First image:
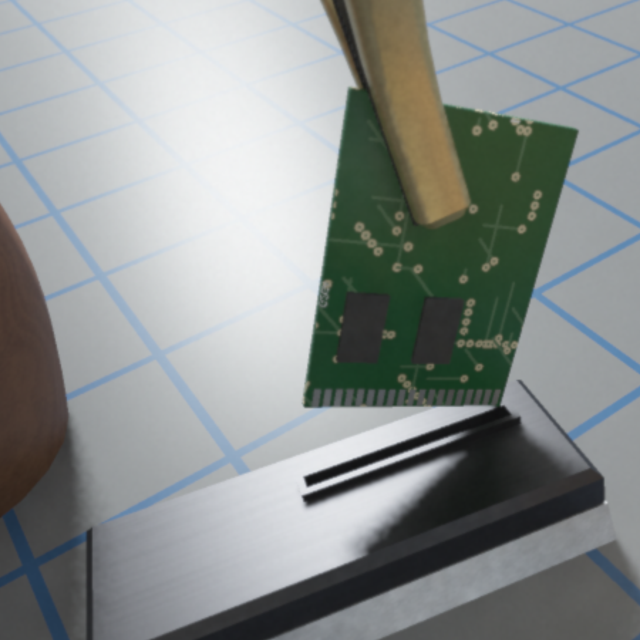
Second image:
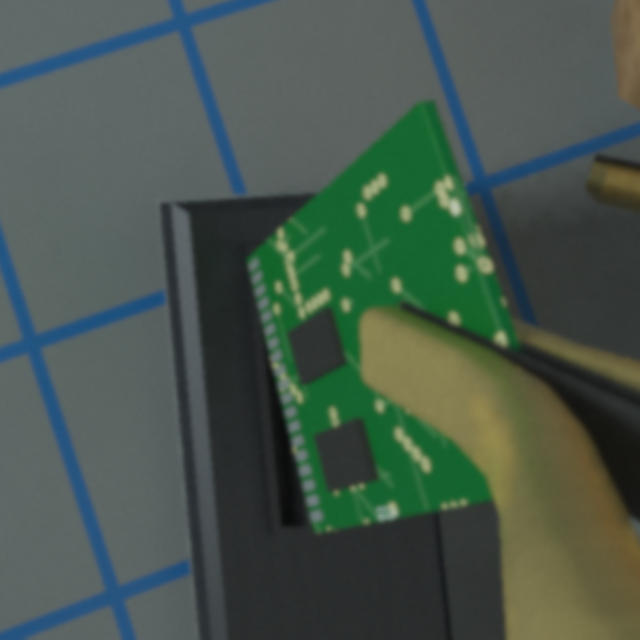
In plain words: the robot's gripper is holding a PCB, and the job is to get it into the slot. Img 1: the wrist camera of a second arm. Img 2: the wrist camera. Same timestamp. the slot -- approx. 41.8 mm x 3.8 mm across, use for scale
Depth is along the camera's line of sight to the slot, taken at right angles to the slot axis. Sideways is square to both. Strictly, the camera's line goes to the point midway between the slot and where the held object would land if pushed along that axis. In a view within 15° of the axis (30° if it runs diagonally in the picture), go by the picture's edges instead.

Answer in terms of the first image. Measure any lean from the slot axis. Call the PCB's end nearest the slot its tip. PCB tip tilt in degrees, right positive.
-21.4

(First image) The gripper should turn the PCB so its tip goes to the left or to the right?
So the tip goes to the right.

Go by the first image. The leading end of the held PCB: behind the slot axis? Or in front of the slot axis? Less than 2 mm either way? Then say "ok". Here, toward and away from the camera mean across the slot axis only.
behind

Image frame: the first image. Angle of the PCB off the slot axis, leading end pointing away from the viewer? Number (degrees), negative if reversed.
-3.8

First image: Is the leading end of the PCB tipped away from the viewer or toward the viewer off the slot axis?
toward
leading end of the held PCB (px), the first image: x=406, y=405
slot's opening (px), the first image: x=409, y=444
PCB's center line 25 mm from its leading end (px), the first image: x=433, y=284
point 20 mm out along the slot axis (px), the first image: x=390, y=359
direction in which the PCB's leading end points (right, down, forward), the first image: [-0.24, 0.85, 0.46]
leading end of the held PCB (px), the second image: x=283, y=388
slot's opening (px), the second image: x=280, y=388
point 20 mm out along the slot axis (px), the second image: x=343, y=416
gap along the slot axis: 7.4 mm
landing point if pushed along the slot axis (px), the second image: x=263, y=379
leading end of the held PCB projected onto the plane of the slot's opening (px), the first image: x=413, y=435

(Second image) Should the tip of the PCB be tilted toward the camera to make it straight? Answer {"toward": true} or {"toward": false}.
{"toward": true}

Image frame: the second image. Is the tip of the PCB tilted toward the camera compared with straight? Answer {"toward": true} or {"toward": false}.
{"toward": false}
